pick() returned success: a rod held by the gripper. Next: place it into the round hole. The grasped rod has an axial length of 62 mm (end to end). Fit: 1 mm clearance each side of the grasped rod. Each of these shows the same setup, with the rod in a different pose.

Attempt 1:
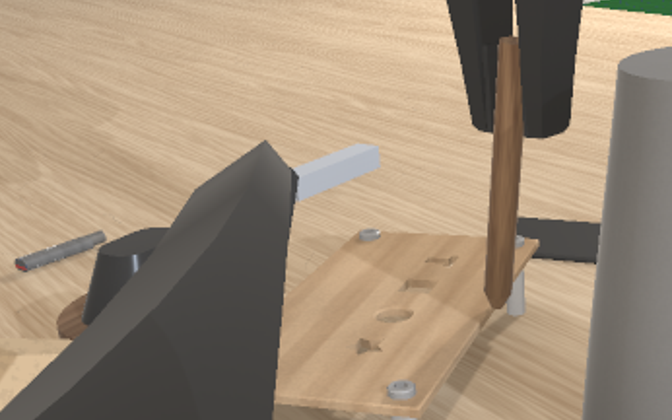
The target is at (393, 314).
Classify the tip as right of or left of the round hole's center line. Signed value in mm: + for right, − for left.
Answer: 24

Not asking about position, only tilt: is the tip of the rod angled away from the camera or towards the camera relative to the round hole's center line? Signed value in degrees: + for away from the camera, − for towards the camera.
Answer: 5

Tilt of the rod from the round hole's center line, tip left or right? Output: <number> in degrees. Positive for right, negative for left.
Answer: -5

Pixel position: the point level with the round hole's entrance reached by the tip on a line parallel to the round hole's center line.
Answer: (497, 307)

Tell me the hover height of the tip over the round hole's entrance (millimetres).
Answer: 0 mm

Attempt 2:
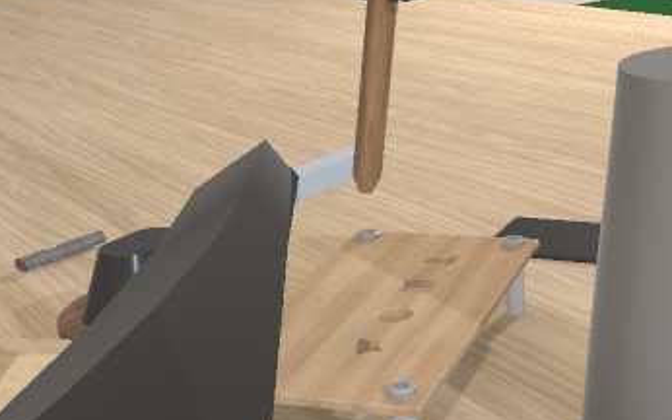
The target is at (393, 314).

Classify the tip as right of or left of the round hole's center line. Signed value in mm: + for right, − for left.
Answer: -4

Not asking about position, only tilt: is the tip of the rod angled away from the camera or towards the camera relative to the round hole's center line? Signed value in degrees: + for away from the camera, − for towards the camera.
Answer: -4

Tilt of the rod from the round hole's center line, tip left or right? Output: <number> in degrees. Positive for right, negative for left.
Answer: -10

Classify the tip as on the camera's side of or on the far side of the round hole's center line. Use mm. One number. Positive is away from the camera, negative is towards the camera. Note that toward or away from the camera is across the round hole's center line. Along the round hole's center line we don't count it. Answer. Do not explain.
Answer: -3

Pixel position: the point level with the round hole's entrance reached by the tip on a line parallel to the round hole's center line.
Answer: (376, 321)

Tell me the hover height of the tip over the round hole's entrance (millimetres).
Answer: 31 mm

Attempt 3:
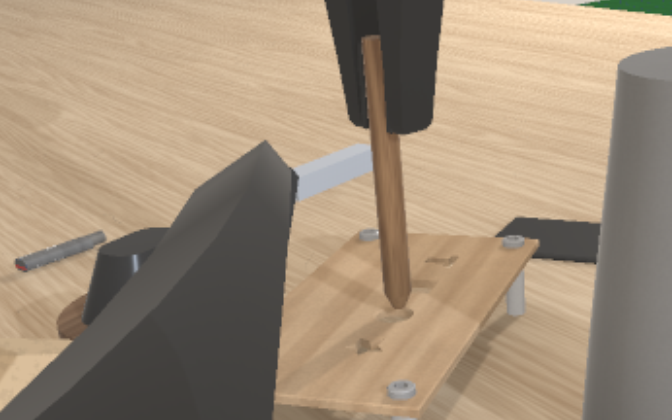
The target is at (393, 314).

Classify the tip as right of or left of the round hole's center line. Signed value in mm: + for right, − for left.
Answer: 1

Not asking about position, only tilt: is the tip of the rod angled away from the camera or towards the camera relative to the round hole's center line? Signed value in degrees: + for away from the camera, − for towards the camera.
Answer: -1

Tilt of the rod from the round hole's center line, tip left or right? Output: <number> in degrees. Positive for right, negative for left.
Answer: 0

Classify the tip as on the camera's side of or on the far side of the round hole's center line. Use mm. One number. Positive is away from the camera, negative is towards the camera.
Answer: 1

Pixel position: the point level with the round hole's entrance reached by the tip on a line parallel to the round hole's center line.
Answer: (399, 311)

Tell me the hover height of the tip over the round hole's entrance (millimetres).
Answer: 1 mm

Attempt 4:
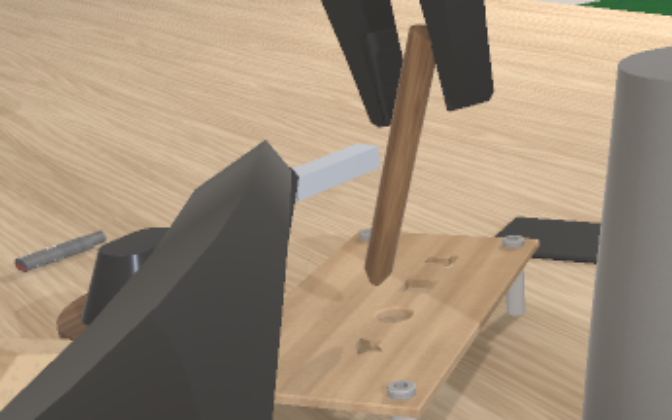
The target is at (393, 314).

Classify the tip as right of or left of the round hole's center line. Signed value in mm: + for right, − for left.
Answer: -3

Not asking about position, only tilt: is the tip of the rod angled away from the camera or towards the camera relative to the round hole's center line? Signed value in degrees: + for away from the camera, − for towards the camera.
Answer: 17

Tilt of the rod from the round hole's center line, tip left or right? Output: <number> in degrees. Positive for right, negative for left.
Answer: -13

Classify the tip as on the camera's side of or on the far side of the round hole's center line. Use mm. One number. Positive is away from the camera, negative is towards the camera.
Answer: -2

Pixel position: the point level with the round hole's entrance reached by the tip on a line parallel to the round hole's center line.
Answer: (378, 319)

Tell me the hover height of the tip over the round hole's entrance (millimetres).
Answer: 9 mm

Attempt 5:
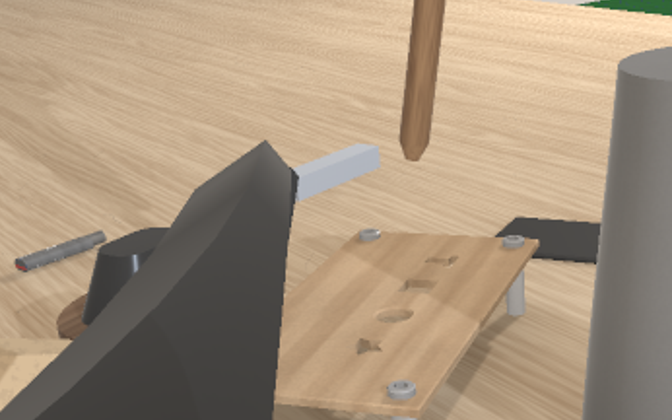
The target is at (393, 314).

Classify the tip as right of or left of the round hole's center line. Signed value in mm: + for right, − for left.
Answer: 7

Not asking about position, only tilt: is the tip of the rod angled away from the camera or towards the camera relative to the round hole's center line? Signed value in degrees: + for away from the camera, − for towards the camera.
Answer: -3

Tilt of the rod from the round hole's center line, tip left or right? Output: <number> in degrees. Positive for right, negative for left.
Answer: -10

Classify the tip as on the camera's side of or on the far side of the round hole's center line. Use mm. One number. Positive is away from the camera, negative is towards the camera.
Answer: -9

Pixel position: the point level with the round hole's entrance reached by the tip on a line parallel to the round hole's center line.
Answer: (424, 328)

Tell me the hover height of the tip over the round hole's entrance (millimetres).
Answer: 39 mm
